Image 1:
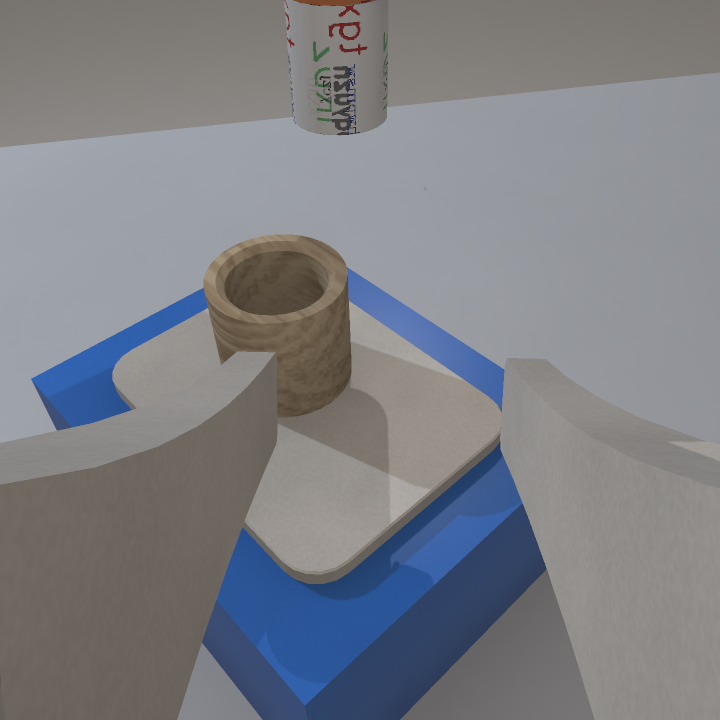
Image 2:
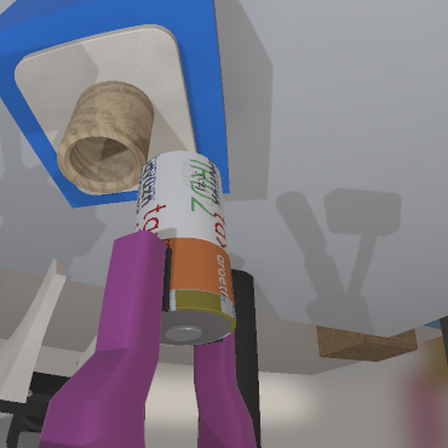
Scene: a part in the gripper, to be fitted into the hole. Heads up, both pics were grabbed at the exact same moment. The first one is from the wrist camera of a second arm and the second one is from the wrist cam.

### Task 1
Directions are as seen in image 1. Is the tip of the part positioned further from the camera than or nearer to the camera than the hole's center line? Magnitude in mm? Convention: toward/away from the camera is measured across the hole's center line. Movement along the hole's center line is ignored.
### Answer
Further, 33.8 mm
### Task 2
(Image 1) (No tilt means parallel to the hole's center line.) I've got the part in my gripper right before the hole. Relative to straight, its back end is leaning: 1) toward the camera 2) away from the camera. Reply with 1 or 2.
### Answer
2
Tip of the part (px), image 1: (340, 117)
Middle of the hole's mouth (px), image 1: (275, 275)
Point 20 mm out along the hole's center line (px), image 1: (267, 211)
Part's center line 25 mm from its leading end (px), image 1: (337, 20)
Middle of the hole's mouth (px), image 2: (100, 164)
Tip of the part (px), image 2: (179, 180)
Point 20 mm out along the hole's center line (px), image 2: (92, 201)
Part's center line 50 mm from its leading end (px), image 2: (183, 330)
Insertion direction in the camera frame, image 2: [0.00, -0.92, 0.39]
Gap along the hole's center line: 26.9 mm
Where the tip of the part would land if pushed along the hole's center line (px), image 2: (183, 127)
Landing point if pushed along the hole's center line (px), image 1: (343, 201)
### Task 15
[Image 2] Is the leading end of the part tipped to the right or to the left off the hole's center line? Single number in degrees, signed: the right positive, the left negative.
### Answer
-2.2
